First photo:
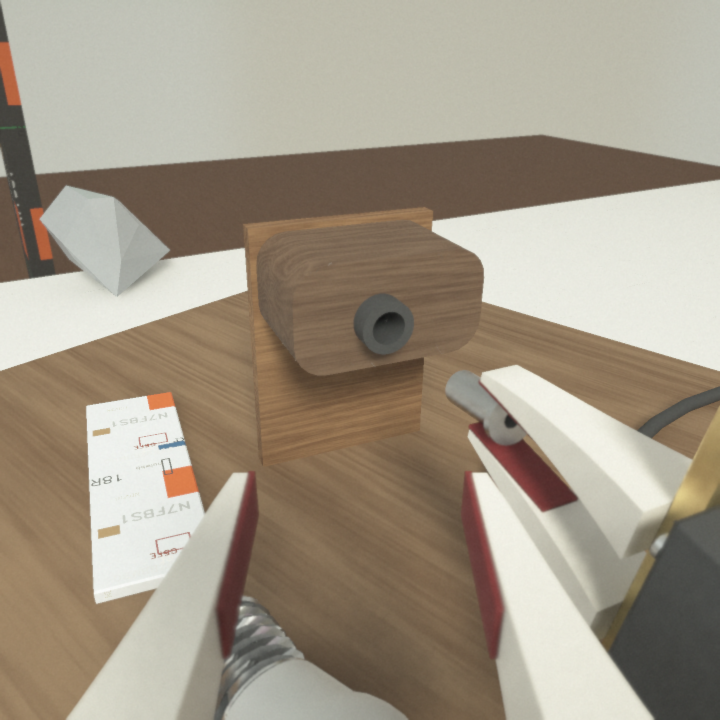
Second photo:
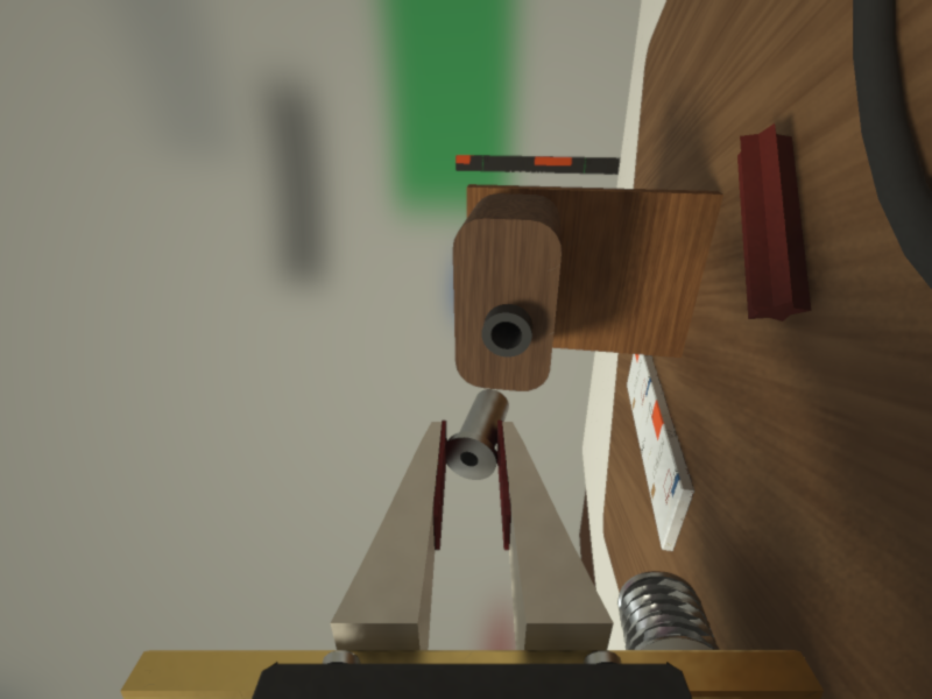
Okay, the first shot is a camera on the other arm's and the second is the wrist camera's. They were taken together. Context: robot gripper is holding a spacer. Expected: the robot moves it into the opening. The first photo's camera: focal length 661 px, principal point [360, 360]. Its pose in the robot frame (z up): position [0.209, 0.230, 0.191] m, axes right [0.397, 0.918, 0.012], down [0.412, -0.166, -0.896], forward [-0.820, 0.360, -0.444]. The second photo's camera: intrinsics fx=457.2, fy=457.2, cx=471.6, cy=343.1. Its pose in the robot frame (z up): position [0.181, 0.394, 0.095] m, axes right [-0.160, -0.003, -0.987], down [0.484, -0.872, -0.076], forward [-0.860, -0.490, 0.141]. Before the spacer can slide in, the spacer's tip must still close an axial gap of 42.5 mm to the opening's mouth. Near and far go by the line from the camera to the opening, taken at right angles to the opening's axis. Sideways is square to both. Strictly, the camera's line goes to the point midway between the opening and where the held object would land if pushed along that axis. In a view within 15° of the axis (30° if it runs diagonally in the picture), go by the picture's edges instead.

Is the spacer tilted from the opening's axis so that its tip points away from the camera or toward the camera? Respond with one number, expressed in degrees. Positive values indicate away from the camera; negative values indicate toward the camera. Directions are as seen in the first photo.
+4.6
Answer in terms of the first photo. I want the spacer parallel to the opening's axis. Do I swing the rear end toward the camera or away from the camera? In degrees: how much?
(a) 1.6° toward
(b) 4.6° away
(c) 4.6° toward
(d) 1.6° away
b
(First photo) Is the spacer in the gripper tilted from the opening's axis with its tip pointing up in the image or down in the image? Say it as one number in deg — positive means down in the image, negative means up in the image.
+5.0
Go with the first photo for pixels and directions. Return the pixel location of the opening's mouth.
[388, 328]
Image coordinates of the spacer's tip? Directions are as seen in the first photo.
[461, 387]
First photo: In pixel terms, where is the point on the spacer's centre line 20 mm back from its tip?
[505, 415]
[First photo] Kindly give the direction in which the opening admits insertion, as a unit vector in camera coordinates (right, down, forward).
[-0.40, -0.41, 0.82]
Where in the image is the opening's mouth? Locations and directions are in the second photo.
[506, 335]
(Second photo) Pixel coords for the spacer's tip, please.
[492, 403]
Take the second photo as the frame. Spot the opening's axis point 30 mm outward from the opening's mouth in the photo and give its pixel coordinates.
[497, 381]
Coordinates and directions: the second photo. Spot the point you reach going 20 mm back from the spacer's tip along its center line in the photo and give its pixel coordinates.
[472, 451]
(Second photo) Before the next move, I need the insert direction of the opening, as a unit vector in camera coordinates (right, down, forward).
[0.16, -0.48, 0.86]
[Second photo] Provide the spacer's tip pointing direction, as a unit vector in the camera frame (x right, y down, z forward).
[0.28, -0.47, 0.84]
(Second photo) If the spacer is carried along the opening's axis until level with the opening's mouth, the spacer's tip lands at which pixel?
[506, 333]
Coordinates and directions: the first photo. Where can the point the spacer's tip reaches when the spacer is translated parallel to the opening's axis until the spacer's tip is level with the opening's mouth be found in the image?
[391, 328]
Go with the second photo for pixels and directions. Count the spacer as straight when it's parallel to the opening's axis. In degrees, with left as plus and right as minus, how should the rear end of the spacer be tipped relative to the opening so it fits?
-6.8°
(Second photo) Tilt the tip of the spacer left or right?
Left
